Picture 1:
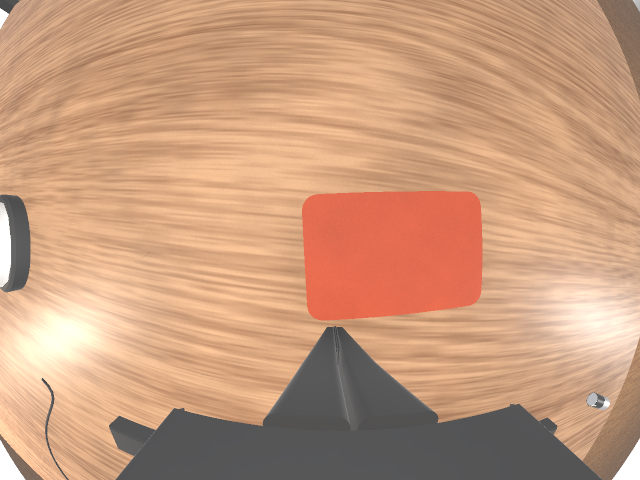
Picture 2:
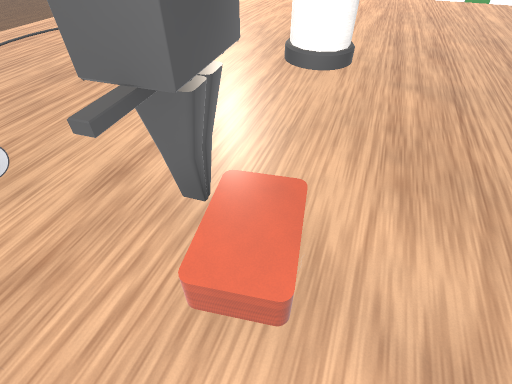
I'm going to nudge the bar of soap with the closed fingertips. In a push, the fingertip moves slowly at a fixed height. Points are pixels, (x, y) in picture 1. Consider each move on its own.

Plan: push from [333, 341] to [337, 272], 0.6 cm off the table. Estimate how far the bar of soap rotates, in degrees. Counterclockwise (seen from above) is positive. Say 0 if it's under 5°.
-24

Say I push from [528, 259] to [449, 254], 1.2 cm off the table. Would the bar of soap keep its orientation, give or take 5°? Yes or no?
Yes

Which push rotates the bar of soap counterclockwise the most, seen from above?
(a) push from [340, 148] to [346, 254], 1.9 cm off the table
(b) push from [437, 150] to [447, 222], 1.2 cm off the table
(a)

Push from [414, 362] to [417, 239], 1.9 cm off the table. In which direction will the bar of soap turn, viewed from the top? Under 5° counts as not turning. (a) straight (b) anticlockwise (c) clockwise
b

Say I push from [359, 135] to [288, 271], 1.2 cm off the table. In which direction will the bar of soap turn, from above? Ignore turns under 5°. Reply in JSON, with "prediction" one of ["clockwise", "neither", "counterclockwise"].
{"prediction": "counterclockwise"}

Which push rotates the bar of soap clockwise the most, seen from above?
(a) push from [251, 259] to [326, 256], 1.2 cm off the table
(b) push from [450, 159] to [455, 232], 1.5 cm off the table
(b)
